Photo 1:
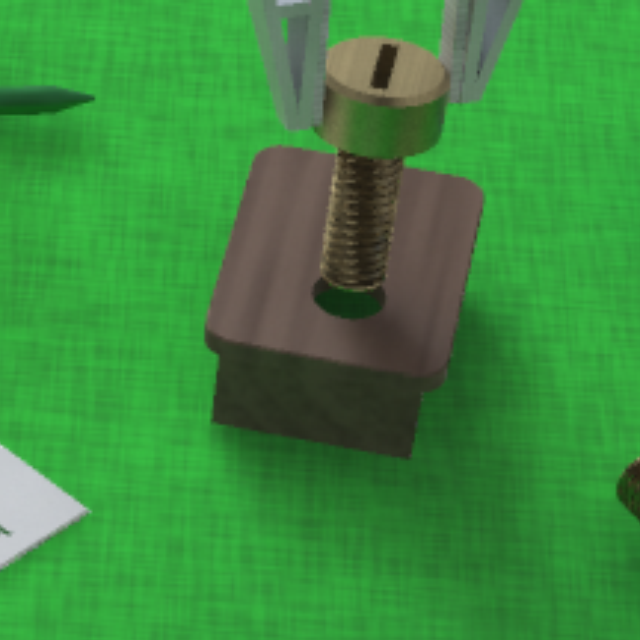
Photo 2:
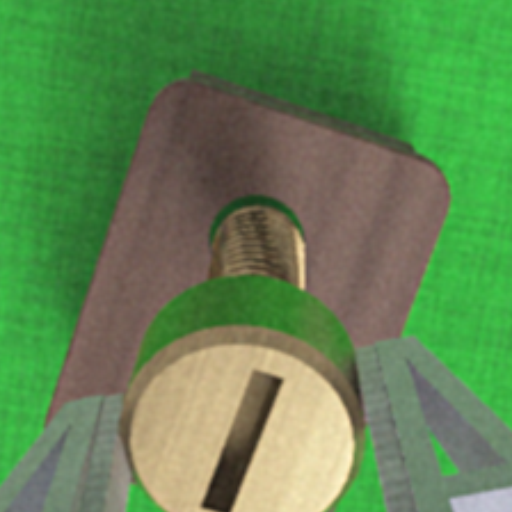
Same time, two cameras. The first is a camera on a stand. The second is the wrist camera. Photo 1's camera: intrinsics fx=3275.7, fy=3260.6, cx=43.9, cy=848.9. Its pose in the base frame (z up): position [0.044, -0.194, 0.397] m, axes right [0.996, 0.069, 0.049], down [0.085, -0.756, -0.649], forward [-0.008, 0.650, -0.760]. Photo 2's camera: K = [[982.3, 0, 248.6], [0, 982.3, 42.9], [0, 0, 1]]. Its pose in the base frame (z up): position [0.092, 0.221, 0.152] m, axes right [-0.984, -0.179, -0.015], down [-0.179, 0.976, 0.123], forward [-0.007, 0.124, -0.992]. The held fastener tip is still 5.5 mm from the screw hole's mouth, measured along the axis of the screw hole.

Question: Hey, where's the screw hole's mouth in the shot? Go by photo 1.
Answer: (349, 294)
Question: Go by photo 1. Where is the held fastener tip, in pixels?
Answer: (352, 275)
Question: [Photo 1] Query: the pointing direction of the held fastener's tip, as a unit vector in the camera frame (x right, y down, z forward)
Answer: [-0.07, 0.74, 0.67]
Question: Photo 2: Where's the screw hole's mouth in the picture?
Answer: (256, 241)
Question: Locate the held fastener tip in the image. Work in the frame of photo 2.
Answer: (258, 245)
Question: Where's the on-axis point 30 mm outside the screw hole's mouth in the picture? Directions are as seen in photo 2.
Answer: (254, 331)
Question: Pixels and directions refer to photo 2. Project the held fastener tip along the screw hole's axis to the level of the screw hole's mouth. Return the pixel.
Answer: (258, 232)
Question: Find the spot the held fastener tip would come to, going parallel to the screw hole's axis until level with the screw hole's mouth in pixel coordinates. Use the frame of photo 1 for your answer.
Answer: (348, 299)
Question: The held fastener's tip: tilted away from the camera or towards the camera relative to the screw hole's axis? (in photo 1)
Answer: Towards
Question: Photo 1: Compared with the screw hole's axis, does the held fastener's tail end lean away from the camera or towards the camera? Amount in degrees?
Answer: Away, 7 degrees
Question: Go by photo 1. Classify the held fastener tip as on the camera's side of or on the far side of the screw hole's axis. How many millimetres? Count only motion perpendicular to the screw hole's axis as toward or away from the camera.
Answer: Camera's side, 1.3 mm
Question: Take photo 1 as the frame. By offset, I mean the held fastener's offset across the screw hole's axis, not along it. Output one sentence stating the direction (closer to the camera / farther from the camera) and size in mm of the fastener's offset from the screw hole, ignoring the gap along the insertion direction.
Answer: The fastener is 1.3 mm closer to the camera.
